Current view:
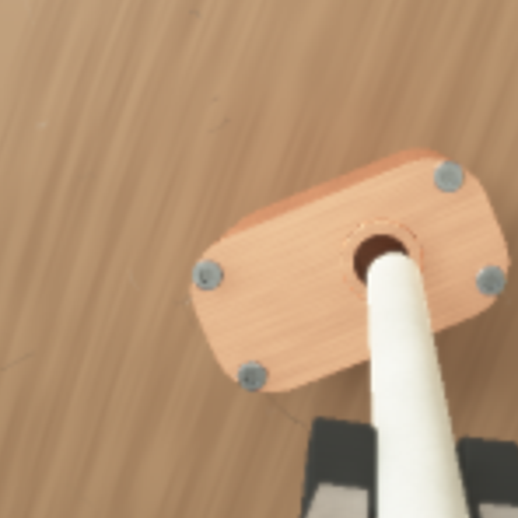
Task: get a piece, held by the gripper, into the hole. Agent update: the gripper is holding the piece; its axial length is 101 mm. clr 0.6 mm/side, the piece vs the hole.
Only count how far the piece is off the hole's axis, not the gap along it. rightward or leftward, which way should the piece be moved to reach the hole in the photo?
leftward
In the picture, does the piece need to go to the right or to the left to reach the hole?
It needs to go to the left.
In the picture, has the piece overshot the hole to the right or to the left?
It has overshot to the right.
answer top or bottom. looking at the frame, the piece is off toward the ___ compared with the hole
bottom
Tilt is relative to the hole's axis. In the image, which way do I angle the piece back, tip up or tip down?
Tip down
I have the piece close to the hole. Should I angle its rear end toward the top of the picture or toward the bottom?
Top
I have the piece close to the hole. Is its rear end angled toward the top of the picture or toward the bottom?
Bottom
